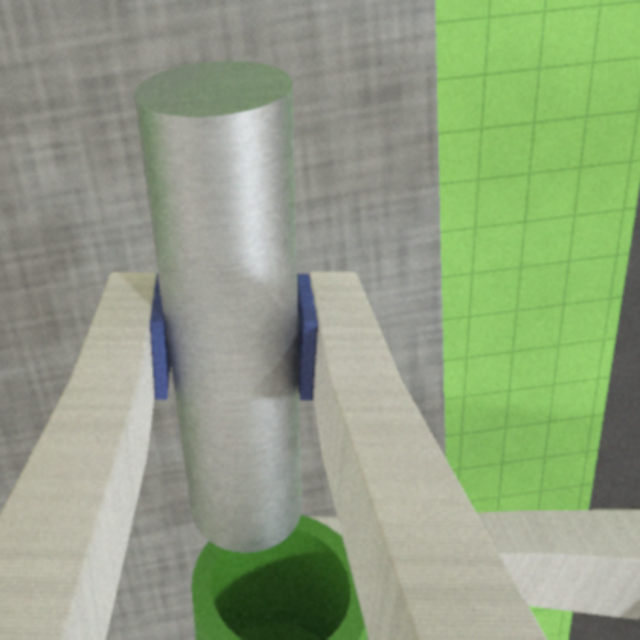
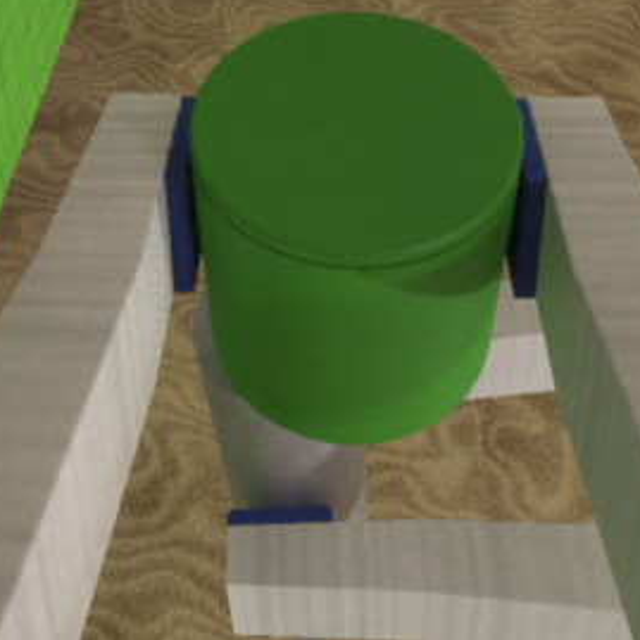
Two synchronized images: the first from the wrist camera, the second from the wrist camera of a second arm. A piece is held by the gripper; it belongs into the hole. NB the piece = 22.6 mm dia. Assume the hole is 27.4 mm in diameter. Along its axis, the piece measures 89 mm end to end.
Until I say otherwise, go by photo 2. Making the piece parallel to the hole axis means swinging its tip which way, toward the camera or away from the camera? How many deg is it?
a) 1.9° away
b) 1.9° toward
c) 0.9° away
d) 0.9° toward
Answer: a
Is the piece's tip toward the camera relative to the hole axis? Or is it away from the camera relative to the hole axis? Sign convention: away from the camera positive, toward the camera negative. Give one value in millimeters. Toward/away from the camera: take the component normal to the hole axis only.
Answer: 6.0
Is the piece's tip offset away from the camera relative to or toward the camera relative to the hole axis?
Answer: Away
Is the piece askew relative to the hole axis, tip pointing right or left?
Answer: Left
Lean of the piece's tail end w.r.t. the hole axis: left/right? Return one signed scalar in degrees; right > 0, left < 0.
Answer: 3.1
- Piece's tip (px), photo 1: [245, 501]
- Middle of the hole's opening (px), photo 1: [280, 583]
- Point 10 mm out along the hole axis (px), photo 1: [279, 549]
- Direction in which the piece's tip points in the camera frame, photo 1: [0.09, 0.87, 0.49]
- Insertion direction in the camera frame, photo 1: [0.05, 0.89, 0.45]
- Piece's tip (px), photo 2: [274, 323]
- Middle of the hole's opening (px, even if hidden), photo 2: [350, 311]
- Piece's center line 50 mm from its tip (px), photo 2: [298, 485]
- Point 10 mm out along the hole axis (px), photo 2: [349, 355]
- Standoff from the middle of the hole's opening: 11.7 mm
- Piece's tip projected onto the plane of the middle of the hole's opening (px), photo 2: [271, 272]
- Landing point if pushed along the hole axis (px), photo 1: [247, 541]
